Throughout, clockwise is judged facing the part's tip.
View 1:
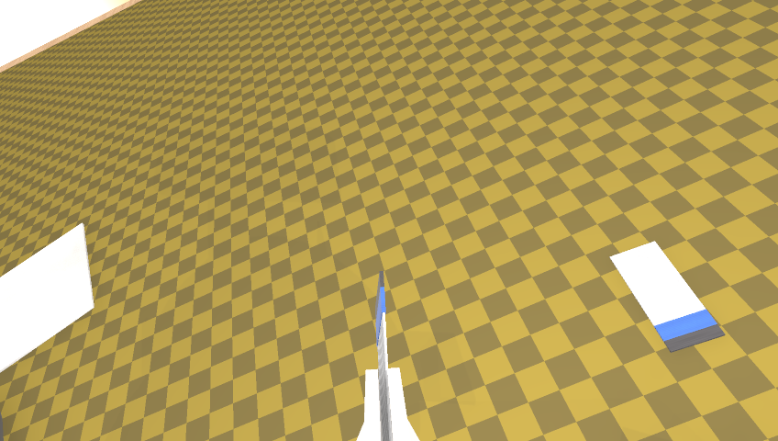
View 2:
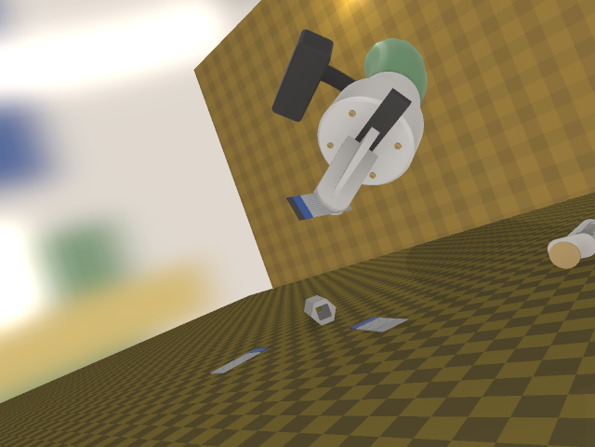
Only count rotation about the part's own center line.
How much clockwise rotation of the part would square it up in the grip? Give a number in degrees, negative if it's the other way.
+5.1
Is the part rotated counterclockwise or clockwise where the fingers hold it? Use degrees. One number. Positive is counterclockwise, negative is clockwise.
+5.1
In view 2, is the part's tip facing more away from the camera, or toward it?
toward
